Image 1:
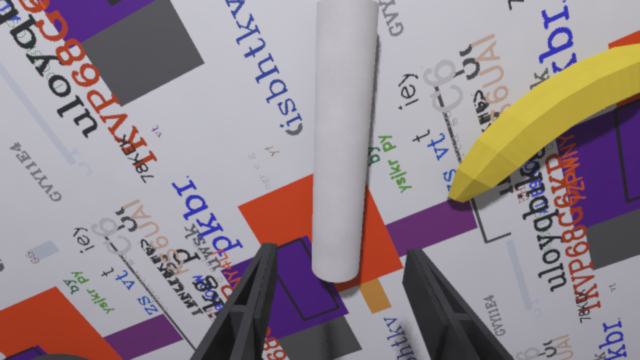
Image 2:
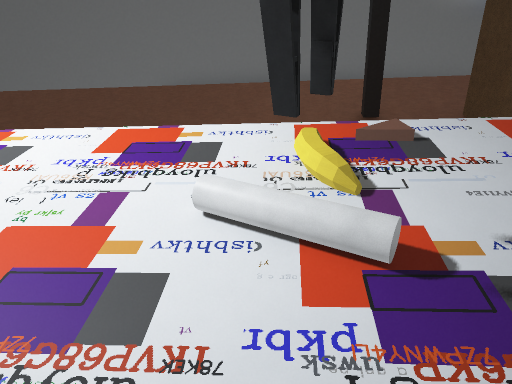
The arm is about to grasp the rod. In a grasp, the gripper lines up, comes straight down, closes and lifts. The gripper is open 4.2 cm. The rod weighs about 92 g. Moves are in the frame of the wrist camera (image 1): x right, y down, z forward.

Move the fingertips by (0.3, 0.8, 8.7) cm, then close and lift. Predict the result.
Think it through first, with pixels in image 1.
Open fingertips: (301, 236) and (371, 239)
Their height above the table: 1.7 cm
Way in: clear.
The fingers overlap it by 1.3 cm from their tips.
Width at the pads: 2.9 cm
Once gripped, the pads press on it about 5° from head-on.
Weight: about 92 g
Center of mass: (340, 154), 5.2 cm horizontally from the middle of where it's gripped
The pads can hold that.
Answer: It's held firmly, and lifts cleanly.

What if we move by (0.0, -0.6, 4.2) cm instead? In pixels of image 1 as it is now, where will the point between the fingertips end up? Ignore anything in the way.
(335, 227)

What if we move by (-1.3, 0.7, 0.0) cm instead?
(301, 283)

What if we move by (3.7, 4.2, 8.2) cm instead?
(393, 297)

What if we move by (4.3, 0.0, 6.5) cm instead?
(413, 231)
